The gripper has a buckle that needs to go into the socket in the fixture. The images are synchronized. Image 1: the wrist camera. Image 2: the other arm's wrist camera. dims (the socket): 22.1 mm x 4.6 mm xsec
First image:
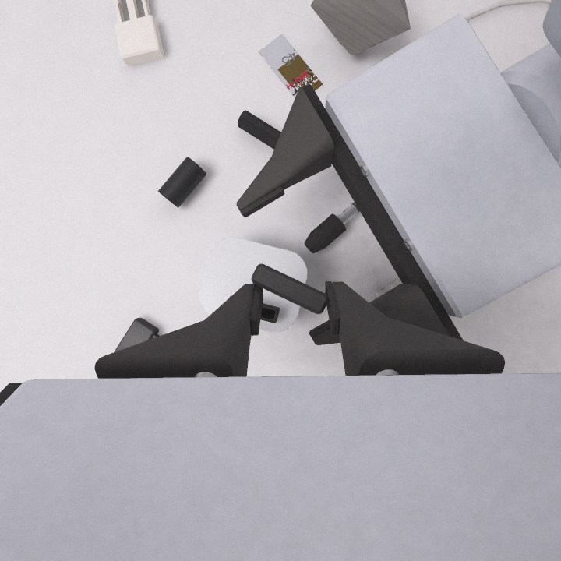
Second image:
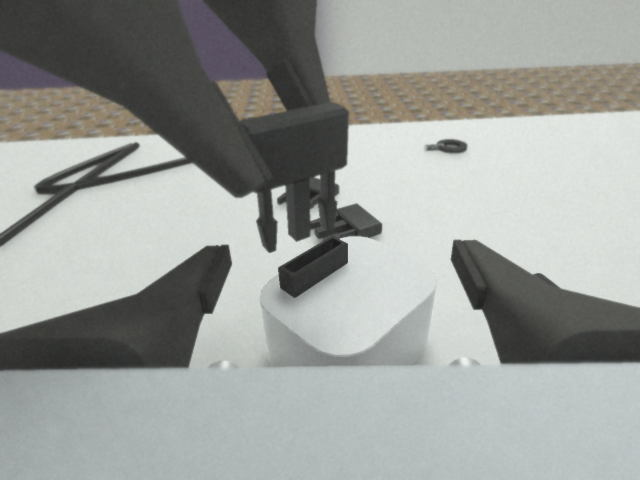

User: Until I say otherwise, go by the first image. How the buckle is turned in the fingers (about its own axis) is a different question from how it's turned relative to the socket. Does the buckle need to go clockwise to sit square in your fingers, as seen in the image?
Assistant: No
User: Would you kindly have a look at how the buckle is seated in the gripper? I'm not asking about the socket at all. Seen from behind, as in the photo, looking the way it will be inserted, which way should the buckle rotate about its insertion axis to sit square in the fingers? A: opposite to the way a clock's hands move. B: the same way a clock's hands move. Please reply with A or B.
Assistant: A
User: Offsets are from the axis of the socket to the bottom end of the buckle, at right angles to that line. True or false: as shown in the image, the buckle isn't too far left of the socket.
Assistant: True
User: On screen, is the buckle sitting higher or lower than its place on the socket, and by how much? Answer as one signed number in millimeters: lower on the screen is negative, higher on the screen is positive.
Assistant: +8 mm
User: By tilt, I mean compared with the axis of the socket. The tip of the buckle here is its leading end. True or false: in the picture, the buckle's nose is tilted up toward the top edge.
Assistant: False
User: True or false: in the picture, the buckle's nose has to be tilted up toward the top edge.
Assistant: True
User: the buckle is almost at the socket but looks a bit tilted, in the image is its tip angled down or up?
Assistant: its tip is angled down.
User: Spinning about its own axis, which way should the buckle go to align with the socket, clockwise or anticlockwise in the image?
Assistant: It should go anticlockwise.
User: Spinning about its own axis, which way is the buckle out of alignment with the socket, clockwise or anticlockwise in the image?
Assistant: It's out clockwise.
